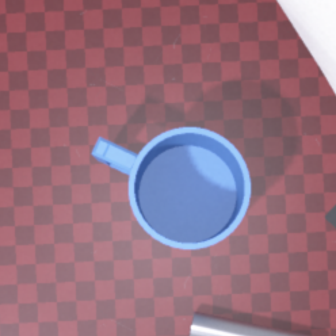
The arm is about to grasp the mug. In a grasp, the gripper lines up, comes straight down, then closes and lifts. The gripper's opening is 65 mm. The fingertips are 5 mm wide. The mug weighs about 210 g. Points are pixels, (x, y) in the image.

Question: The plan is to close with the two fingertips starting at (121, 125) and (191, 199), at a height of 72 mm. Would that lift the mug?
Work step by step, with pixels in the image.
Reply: Way in: clear.
The fingers overlap it by 20 mm from their tips.
Width at the pads: 4 mm
Once gripped, the pads press on it head-on.
Weight: about 210 g
Center of mass: (179, 188), 30 mm horizontally from the middle of where it's gripped
The pads can hold that.
Answer: Yes.
